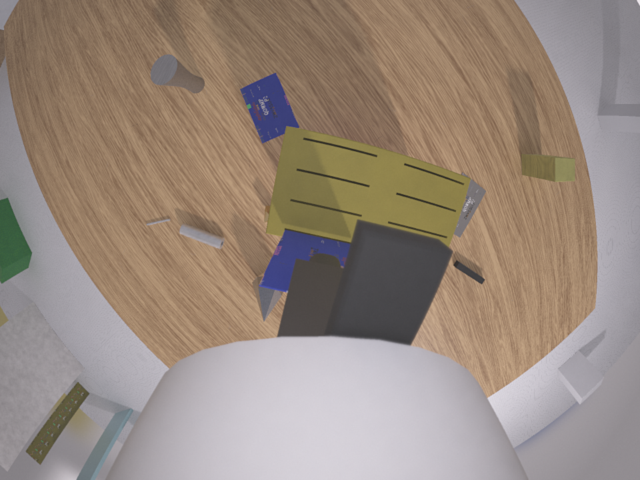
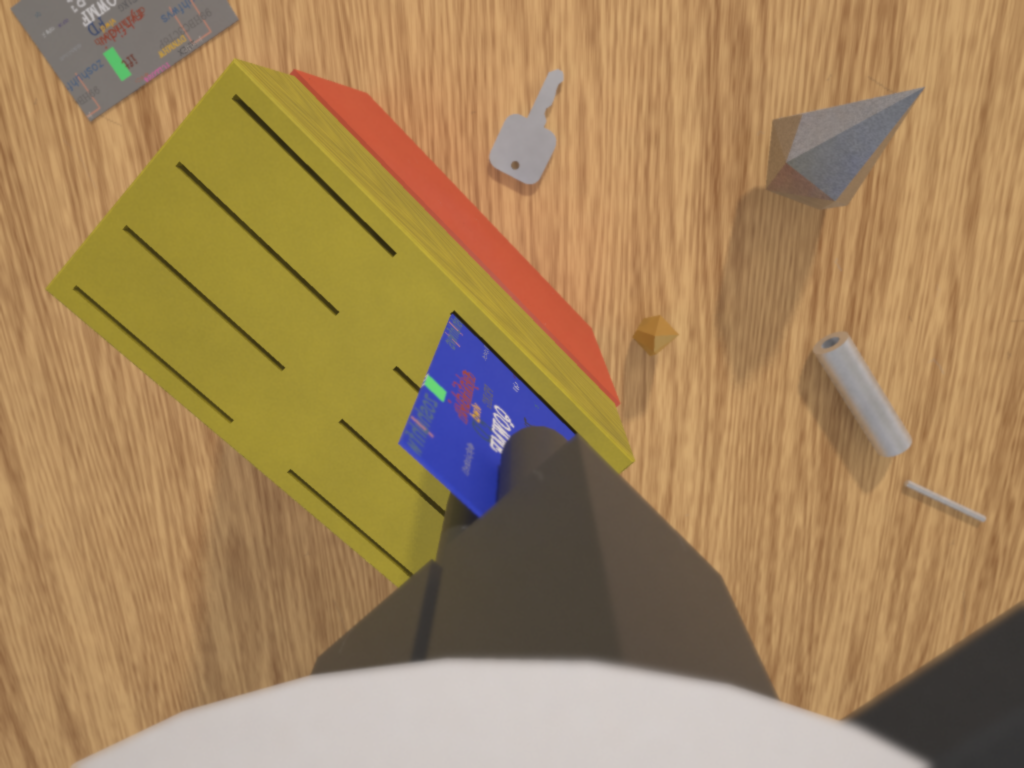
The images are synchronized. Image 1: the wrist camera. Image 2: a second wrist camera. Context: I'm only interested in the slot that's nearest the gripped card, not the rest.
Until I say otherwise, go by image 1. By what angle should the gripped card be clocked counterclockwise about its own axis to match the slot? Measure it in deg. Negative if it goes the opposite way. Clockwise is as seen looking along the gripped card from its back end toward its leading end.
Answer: 0

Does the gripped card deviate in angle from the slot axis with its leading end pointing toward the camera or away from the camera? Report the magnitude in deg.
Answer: 0°
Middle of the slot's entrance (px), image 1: (319, 236)
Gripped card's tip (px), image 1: (319, 237)
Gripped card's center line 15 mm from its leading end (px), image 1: (319, 244)
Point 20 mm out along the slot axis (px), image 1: (319, 245)
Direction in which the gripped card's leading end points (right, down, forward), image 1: [0.01, -0.32, 0.95]
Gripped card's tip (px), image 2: (520, 383)
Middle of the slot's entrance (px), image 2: (521, 380)
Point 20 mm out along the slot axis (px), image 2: (521, 405)
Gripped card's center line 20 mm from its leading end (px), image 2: (520, 408)
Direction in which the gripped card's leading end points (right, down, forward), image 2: [0.01, -0.32, 0.95]
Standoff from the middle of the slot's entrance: 3 mm
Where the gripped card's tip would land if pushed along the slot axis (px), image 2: (520, 379)
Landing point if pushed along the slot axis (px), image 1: (319, 236)
